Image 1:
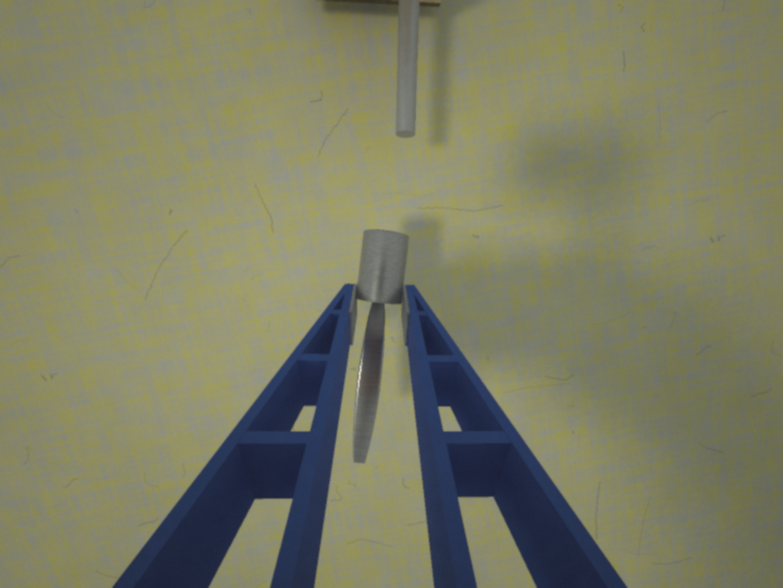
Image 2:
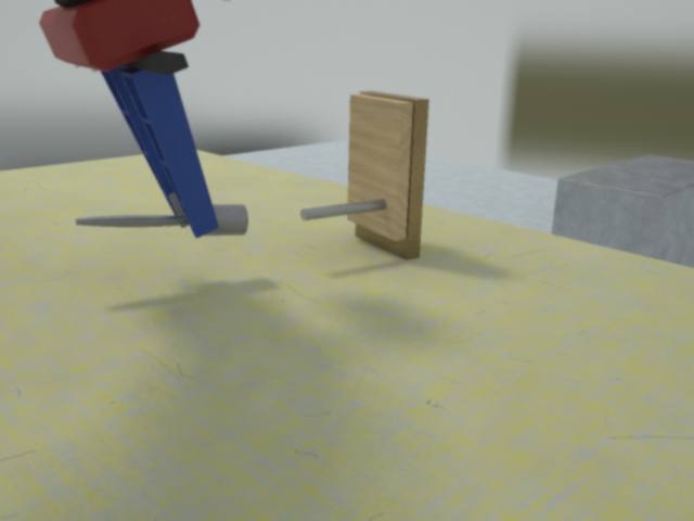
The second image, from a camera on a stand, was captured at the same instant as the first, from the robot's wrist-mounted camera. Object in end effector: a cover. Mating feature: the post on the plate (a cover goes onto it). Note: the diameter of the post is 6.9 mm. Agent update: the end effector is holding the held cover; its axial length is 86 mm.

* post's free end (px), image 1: (405, 134)
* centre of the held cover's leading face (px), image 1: (386, 233)
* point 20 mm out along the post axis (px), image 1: (403, 193)
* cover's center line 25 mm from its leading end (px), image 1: (378, 301)
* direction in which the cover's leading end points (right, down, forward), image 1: [0.12, -0.99, -0.05]
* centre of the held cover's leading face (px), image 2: (243, 219)
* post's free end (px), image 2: (303, 214)
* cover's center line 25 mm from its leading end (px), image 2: (198, 220)
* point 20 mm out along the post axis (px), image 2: (271, 219)
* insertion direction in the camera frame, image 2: [0.84, -0.15, 0.51]
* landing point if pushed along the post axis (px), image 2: (298, 212)
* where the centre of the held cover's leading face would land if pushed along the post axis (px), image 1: (388, 133)
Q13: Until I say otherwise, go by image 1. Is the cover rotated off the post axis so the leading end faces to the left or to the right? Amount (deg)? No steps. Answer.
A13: 5.6 deg right
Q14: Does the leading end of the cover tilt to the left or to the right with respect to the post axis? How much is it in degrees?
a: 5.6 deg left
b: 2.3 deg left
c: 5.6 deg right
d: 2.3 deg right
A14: c
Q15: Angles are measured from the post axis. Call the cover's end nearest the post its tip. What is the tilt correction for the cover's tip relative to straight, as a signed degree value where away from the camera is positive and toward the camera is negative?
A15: -5.3°
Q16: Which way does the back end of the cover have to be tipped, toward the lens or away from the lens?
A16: Away from the lens
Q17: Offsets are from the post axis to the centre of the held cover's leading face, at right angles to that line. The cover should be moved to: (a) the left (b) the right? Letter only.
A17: b
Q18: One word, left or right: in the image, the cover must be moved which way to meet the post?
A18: right
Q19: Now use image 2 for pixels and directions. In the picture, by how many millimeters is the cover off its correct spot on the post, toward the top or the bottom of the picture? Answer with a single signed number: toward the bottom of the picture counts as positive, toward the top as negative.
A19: -1.7 mm
